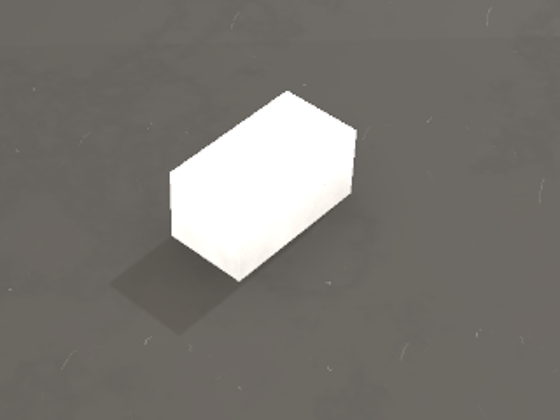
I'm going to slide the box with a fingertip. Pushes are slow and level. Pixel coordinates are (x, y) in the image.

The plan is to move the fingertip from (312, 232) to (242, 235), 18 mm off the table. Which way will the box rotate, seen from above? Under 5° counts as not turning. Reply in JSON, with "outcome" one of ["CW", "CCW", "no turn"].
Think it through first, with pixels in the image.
In the image, it goes mostly left.
The center of mass is at (263, 183). Projected to the push's height, it's at (263, 188).
The push's line passes below the center of mass.
Pushing left, below the center of mass, turns it clockwise.
Answer: {"outcome": "CW"}
